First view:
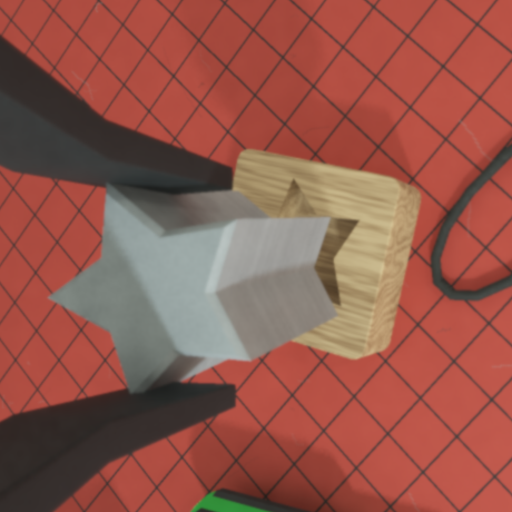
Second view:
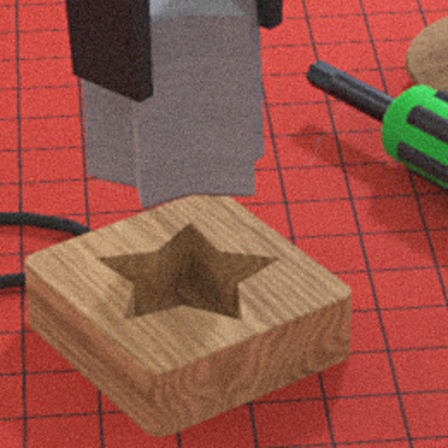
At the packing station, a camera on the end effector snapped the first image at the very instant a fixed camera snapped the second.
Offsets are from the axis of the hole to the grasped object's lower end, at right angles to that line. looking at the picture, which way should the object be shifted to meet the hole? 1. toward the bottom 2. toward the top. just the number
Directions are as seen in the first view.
2
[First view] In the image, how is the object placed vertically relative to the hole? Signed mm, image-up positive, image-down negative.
-5.9 mm
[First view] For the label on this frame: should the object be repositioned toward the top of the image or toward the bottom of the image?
Top
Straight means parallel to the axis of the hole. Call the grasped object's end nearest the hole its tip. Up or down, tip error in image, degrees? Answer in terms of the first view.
Up 7°
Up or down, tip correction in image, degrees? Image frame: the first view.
Down 7°
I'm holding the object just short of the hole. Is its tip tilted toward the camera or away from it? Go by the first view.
Away from the camera.
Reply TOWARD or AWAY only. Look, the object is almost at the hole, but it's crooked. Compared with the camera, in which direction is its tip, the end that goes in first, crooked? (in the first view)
AWAY
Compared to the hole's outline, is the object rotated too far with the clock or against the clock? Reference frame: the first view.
against
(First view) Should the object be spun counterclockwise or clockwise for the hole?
Clockwise
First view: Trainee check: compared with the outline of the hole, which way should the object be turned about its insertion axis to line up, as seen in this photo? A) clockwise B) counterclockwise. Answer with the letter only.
A
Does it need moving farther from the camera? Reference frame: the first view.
Yes.
